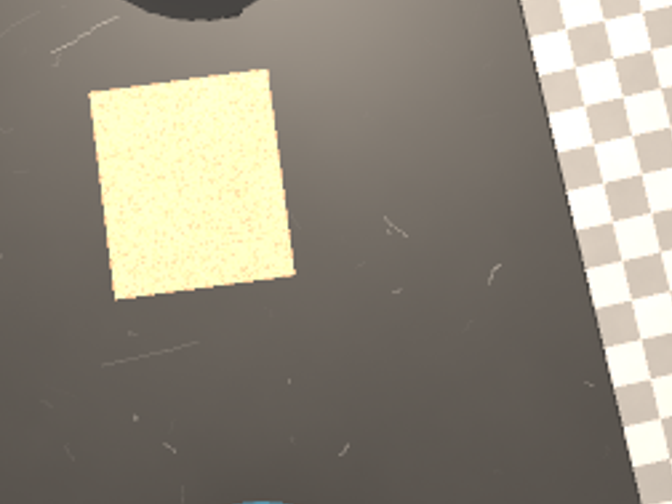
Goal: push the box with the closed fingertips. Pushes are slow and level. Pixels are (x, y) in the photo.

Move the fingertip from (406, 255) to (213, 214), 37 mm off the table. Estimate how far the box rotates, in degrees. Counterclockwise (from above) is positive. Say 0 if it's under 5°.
-34
